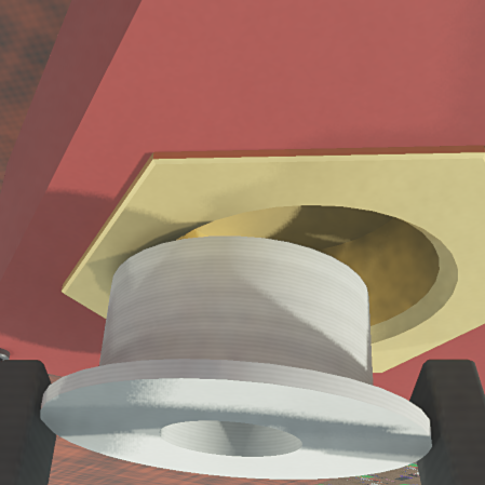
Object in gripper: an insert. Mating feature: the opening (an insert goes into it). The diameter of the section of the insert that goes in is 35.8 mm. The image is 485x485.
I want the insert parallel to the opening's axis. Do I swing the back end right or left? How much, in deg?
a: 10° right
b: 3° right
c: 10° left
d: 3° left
b
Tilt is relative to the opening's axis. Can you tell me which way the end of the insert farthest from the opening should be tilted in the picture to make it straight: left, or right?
Right
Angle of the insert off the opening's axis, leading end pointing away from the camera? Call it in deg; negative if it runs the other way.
-3
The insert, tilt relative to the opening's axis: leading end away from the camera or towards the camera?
towards
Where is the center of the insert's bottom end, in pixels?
(237, 300)
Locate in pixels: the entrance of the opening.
(296, 293)
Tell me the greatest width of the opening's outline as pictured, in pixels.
281
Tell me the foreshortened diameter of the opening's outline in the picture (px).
133
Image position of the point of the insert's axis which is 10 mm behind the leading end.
(233, 367)
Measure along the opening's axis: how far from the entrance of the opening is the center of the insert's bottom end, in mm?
1.4 mm
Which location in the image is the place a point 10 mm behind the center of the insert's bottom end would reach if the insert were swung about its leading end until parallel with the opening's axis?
(237, 366)
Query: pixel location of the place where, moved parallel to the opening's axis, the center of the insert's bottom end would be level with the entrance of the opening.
(237, 291)
